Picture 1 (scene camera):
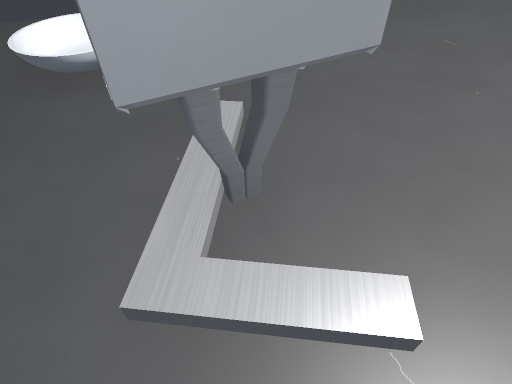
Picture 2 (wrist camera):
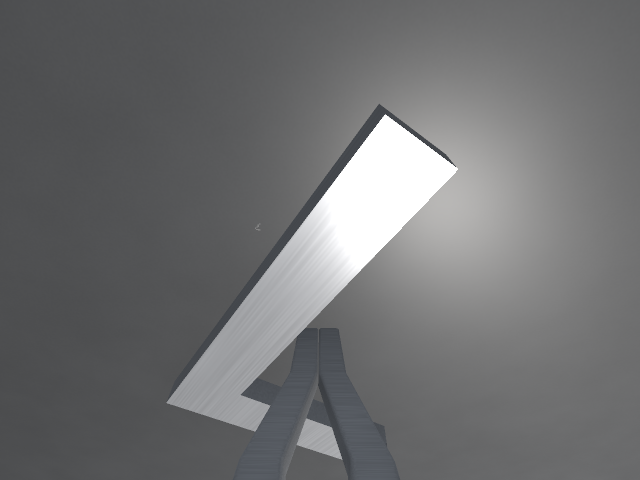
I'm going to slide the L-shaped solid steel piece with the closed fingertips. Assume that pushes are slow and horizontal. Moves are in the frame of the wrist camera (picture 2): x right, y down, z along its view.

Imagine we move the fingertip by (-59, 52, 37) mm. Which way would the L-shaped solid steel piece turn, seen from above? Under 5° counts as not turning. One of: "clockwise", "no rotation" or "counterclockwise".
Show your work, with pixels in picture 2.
The push goes from (318, 336) to (207, 415).
In picture 2, it goes mostly left.
The center of mass is at (288, 356).
The push's line passes through the center of mass.
Pushing left, through the center of mass, slides it with almost no turn.
Answer: no rotation
